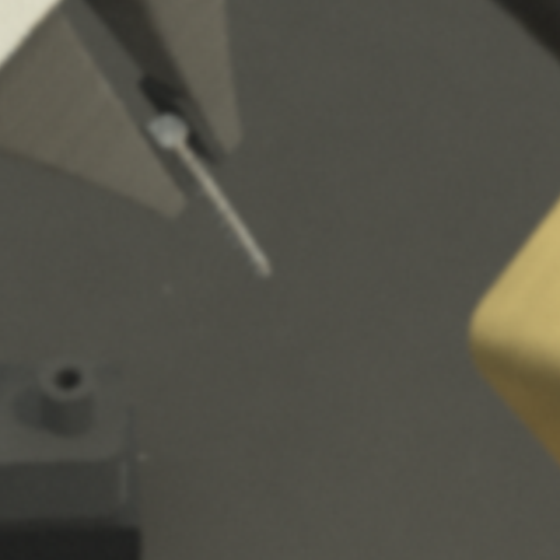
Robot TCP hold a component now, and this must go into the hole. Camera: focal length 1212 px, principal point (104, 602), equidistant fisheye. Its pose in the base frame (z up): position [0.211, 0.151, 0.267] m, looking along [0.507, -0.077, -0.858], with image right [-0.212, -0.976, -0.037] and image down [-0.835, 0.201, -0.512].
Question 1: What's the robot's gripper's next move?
Swing the component's top 23° to the right and 16° further from the camera, pivoting on its tip. Shift the component 41.4 mm to the left and 6.7 mm nearer to the camera. Then slide it straight in.
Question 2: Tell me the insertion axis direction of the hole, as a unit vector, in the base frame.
[0.00, 0.00, -1.00]
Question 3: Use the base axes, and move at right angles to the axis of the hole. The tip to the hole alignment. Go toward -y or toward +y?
+y
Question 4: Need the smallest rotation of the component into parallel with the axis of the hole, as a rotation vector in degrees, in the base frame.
[26, 9, 0]
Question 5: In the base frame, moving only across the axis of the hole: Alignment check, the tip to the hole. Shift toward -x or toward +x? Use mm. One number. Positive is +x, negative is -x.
3.6
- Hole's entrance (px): (66, 377)
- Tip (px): (268, 279)
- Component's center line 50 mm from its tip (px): (172, 141)
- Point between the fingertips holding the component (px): (189, 170)
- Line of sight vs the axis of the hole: 42°
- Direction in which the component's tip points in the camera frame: [0.43, 0.24, 0.87]
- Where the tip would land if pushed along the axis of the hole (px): (261, 355)
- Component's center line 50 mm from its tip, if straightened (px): (285, 74)
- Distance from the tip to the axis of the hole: 42.0 mm
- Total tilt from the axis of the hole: 28°
